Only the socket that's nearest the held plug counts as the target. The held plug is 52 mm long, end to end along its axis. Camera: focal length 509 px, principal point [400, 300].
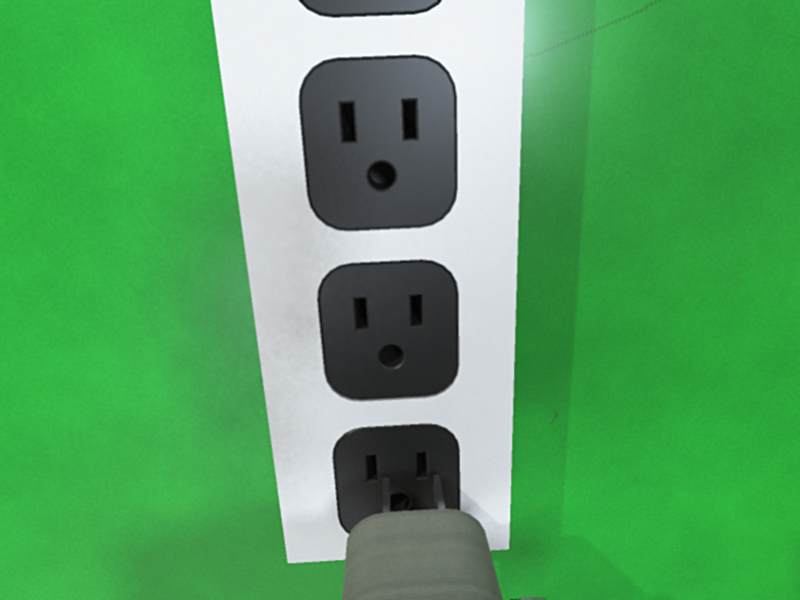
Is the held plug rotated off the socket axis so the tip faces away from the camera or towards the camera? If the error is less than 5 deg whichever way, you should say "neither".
neither
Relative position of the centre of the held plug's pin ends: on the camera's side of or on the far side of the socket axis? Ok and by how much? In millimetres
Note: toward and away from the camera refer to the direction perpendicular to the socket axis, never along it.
far side, 5 mm
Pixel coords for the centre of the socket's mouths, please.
[397, 484]
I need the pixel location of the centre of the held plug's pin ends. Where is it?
[412, 502]
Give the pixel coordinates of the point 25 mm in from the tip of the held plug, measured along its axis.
[419, 585]
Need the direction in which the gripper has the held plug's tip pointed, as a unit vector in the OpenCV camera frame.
[-0.04, -0.32, 0.95]
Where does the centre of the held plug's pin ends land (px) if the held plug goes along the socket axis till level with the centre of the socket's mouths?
[411, 497]
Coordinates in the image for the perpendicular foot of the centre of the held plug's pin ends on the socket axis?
[398, 488]
